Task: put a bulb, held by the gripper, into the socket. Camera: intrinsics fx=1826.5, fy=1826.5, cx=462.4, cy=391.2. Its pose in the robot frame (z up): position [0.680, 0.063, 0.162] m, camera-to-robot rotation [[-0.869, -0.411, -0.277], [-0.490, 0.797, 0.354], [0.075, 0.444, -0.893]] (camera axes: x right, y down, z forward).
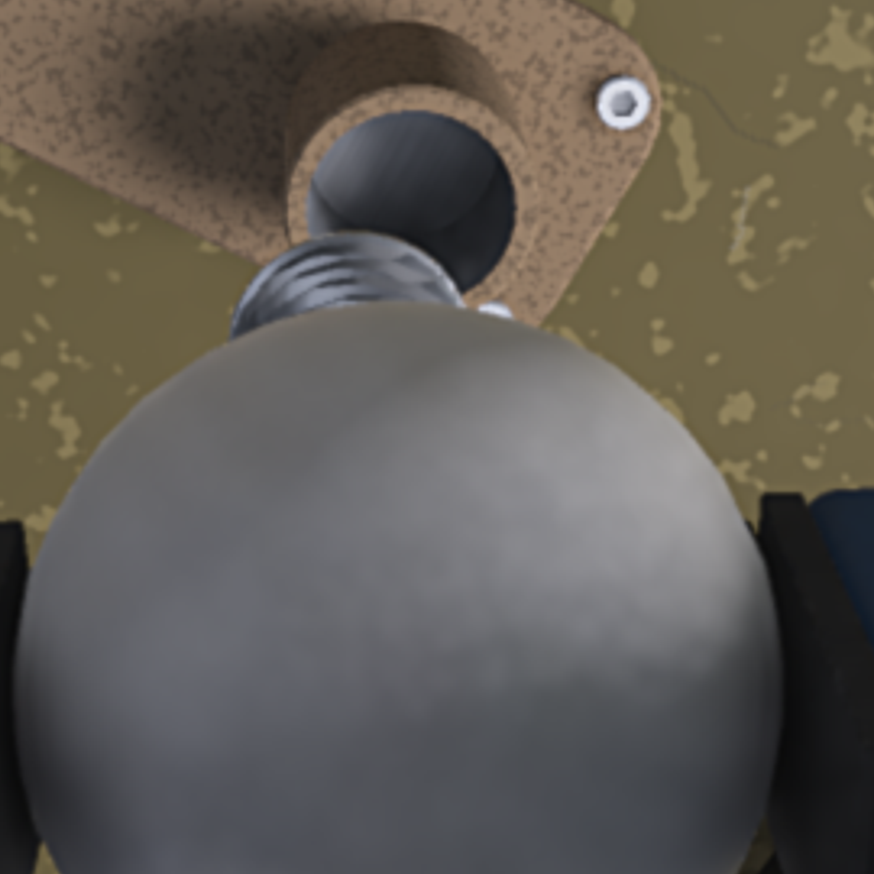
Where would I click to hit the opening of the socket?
[411, 211]

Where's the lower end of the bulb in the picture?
[350, 337]

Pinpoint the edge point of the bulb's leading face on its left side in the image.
[239, 350]

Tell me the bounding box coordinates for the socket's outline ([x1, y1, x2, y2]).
[306, 110, 516, 308]

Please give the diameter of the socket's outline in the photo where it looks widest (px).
211

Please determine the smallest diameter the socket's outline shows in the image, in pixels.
197

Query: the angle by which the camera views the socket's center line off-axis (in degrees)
21

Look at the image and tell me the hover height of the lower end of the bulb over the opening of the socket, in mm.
29

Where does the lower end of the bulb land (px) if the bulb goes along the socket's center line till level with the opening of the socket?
[343, 190]

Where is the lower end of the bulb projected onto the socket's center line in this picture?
[433, 361]

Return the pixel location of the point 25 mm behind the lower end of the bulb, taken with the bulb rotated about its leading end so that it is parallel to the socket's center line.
[359, 520]

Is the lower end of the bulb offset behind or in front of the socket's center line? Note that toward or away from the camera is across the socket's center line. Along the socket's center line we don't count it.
in front

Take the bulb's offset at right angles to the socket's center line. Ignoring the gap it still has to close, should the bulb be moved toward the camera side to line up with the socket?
No

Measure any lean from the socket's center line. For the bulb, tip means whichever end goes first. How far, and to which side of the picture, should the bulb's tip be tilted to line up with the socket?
2° to the right

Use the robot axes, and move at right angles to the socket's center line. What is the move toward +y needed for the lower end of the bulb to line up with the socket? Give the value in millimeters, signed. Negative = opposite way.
-1

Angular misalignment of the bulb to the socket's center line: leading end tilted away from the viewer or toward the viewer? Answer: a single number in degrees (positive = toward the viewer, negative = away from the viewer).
2

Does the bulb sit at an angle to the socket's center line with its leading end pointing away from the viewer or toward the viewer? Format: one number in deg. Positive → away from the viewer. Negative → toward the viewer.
-2

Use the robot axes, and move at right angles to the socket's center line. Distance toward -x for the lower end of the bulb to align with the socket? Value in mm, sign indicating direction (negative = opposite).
6

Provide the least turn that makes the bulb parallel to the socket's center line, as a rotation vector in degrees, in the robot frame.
[0, 3, 0]

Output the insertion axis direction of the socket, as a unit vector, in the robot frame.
[0.00, 0.00, -1.00]

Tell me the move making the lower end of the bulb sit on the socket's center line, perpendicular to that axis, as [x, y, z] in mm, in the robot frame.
[-6.0, -1.0, 0.0]
